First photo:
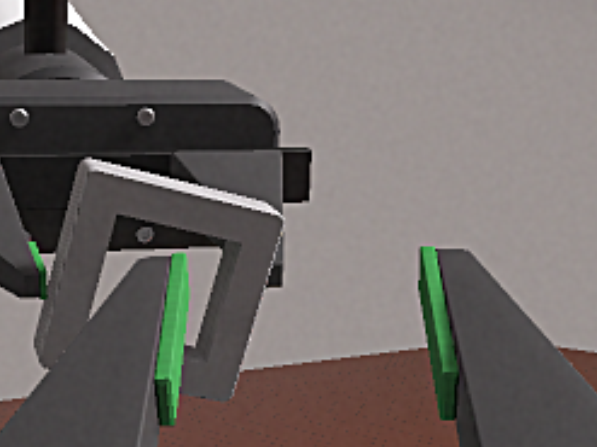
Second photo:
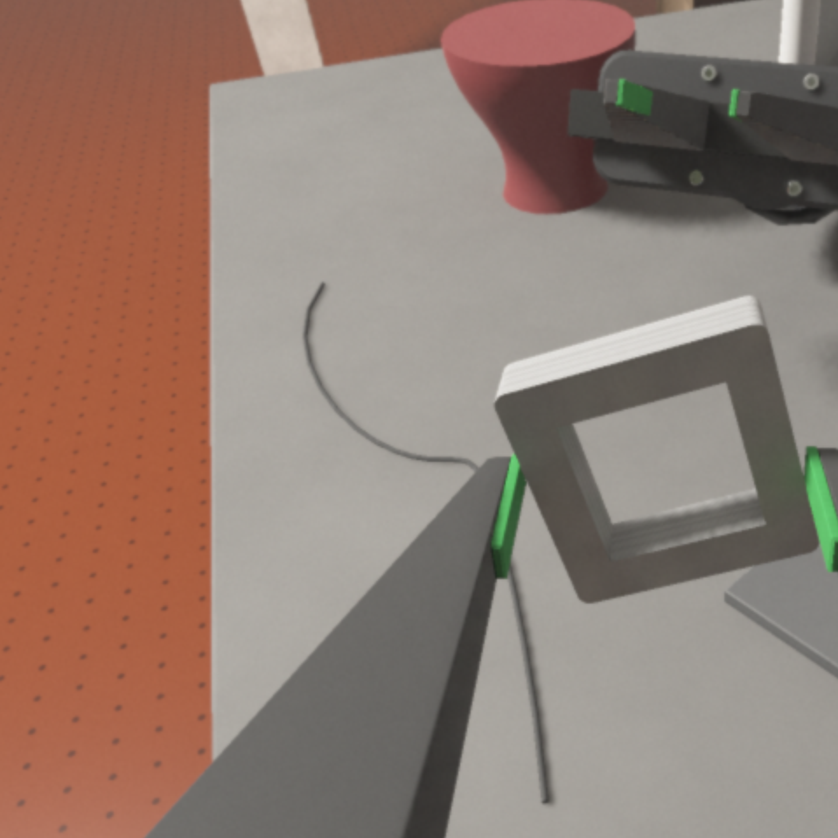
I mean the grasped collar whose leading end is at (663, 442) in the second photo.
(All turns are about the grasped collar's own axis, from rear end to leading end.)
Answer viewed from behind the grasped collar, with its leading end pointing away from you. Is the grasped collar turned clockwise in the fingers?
No

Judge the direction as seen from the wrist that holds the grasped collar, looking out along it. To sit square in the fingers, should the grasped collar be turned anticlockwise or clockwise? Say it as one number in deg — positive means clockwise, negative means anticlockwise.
15.0

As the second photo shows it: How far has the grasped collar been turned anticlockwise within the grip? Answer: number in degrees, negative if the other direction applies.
15.0

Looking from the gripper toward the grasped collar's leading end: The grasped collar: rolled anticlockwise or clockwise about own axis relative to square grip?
Anticlockwise
